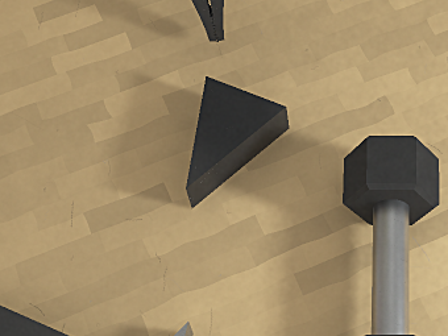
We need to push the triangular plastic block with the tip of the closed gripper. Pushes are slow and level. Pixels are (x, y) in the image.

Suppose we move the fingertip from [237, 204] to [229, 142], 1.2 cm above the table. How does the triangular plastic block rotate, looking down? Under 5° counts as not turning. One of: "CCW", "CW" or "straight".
CW
